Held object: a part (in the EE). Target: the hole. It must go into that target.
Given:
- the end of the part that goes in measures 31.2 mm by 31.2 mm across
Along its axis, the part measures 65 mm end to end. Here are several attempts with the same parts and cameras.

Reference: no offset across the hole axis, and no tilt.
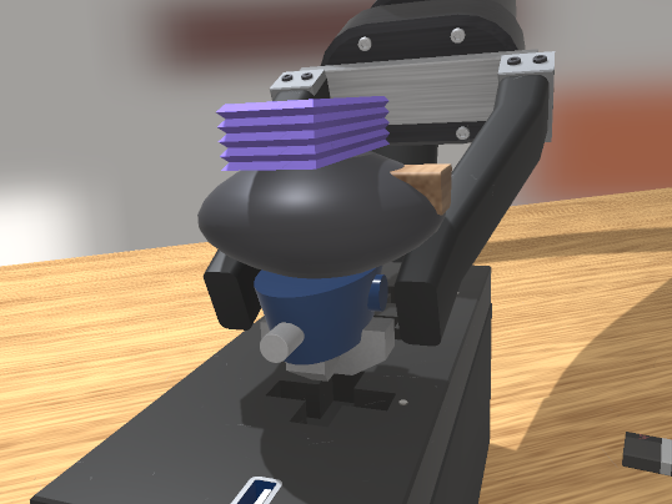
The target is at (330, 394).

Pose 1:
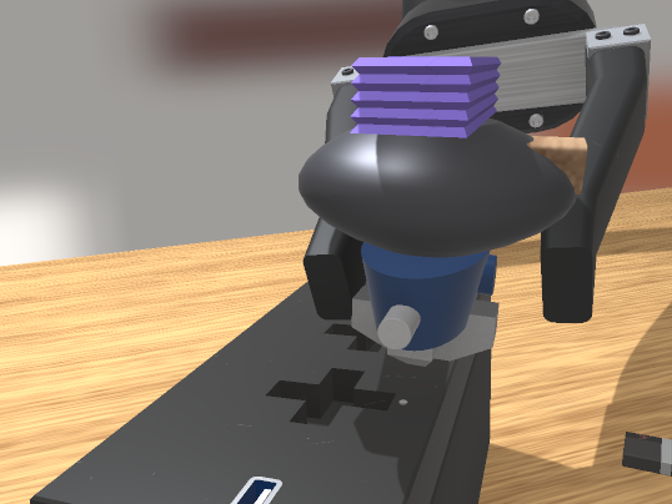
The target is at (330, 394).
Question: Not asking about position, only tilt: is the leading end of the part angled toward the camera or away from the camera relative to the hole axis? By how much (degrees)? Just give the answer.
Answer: Away, 3°
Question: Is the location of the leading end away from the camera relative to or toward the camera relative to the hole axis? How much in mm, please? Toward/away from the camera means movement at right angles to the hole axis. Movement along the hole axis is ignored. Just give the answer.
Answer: Toward, 7.1 mm
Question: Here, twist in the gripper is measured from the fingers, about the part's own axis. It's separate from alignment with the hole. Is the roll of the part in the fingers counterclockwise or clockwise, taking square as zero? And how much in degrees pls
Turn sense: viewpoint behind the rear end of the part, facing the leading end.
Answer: 0°
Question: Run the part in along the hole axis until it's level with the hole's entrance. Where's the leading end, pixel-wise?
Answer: (422, 407)

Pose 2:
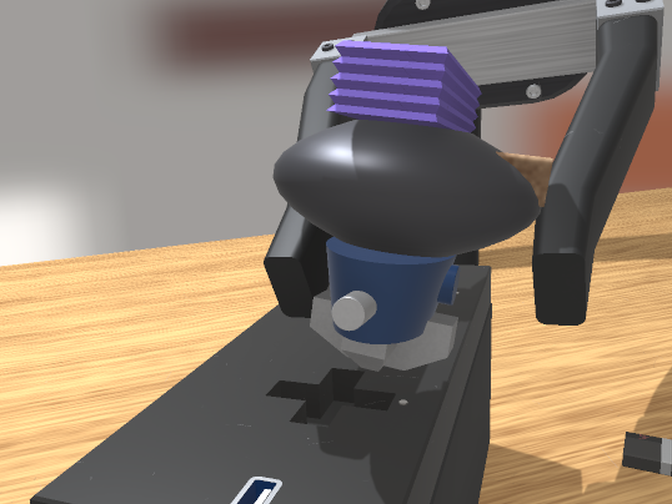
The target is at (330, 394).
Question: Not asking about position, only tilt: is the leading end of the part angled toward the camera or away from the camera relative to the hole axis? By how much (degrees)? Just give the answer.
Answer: Toward, 4°
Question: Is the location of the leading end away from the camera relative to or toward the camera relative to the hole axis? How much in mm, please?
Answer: Toward, 10.8 mm
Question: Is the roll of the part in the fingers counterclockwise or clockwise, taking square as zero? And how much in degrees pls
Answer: Counterclockwise, 3°
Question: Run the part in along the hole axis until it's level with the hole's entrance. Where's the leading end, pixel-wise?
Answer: (378, 414)

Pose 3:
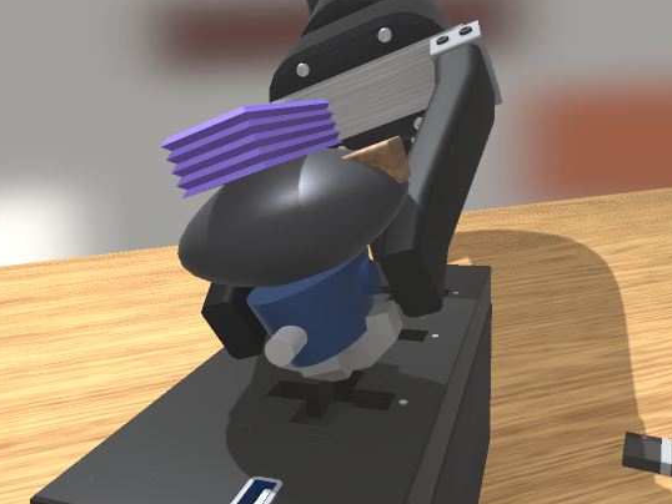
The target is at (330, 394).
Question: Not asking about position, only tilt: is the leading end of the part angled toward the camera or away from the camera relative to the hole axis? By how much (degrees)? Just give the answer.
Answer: Toward, 4°
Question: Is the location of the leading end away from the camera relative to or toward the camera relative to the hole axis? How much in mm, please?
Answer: 0.0 mm
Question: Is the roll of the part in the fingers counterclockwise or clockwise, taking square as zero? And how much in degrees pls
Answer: 0°
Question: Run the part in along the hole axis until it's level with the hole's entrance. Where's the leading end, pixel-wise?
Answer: (348, 394)

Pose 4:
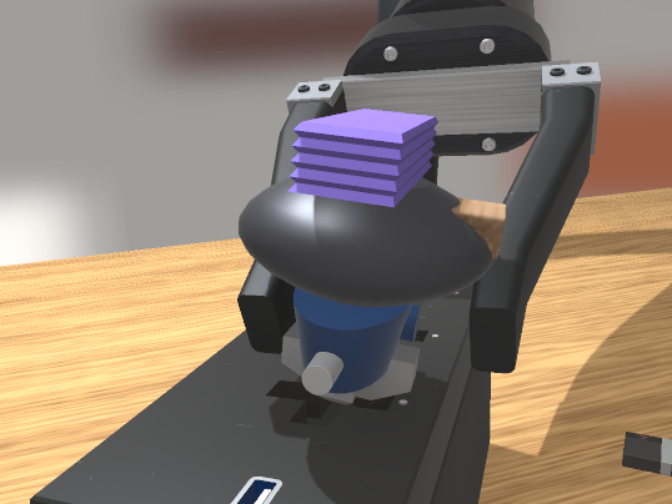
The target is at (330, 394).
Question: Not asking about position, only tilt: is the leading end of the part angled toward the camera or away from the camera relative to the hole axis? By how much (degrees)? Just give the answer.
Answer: Away, 3°
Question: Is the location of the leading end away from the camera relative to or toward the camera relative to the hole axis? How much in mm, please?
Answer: Toward, 3.8 mm
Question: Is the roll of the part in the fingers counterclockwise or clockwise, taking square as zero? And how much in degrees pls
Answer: Counterclockwise, 2°
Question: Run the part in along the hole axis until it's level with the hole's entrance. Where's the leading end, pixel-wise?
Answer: (346, 400)

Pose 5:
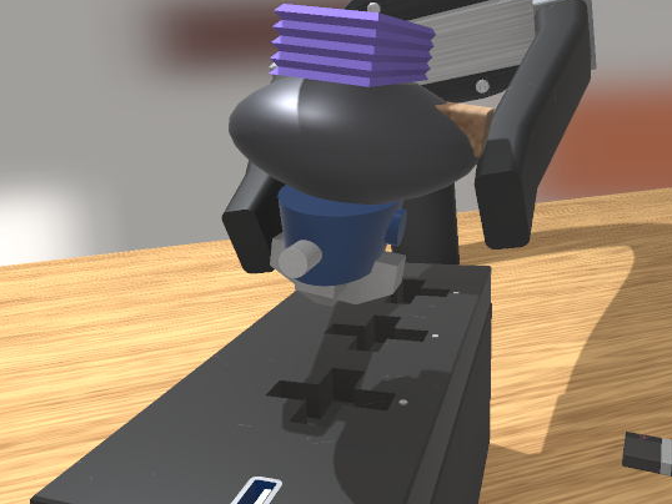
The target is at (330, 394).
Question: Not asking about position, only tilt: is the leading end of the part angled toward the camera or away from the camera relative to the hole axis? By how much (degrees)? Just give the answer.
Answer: Away, 5°
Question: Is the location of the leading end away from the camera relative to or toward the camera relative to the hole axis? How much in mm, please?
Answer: Away, 4.9 mm
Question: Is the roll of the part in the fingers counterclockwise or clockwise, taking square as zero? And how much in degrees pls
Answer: Clockwise, 1°
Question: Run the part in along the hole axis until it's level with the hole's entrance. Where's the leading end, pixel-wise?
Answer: (336, 385)

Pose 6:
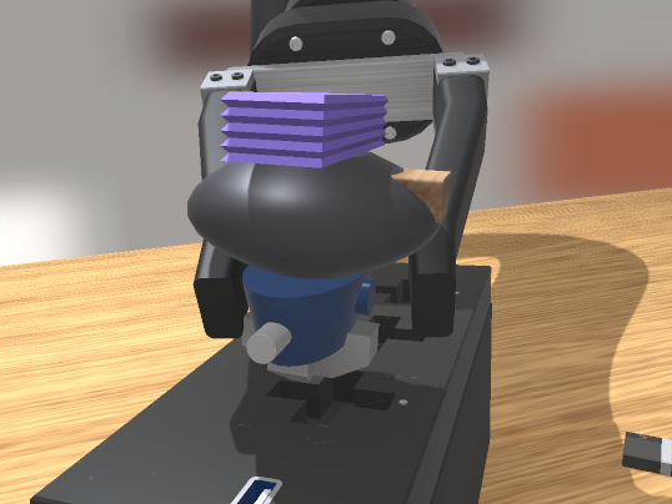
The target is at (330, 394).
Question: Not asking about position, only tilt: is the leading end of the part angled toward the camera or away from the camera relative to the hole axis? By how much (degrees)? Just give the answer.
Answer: Away, 1°
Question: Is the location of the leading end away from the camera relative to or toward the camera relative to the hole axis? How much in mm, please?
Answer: Toward, 3.2 mm
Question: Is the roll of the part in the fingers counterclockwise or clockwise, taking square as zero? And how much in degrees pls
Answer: Clockwise, 11°
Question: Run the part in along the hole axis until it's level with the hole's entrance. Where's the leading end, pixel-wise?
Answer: (310, 401)
